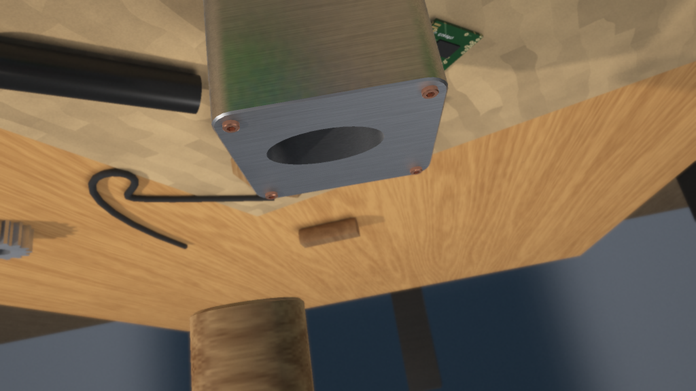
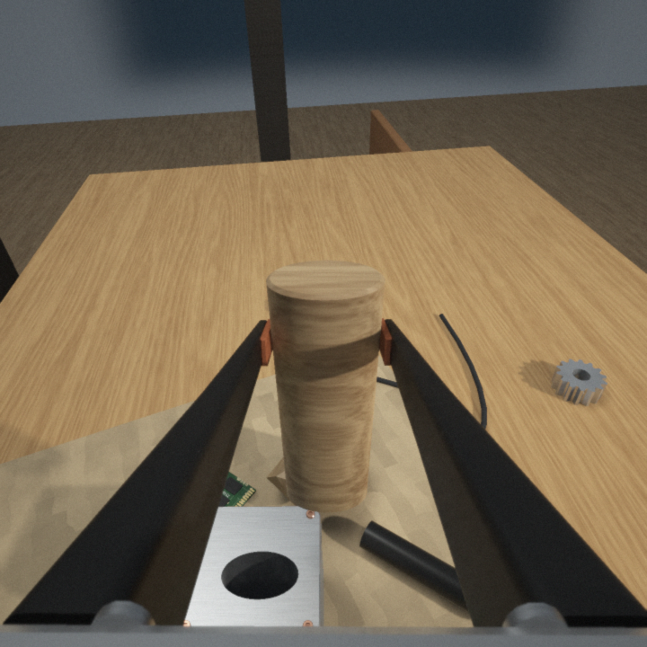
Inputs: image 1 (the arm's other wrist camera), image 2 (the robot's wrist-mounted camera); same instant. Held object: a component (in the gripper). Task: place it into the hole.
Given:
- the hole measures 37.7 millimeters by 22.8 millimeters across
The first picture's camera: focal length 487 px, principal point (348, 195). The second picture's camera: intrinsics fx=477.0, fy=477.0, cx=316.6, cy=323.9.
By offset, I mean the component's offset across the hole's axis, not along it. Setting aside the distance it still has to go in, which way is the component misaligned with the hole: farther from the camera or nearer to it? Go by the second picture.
Farther
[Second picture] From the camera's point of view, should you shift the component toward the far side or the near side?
The near side
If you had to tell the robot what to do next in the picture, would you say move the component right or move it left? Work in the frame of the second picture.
I'd say move it left.
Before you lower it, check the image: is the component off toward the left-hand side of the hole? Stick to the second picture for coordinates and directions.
No
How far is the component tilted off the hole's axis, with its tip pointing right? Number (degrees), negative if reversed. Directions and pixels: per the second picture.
-0.8
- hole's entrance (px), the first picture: (325, 146)
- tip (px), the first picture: (247, 306)
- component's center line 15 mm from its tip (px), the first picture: (250, 355)
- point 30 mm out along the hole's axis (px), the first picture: (340, 236)
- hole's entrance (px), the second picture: (259, 574)
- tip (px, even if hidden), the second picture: (326, 492)
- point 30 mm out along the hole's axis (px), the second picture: (252, 543)
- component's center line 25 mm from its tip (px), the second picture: (326, 458)
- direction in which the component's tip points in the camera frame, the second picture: [0.02, 0.78, 0.62]
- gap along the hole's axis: 42.4 mm
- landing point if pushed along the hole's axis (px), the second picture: (328, 538)
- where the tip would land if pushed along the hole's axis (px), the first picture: (236, 185)
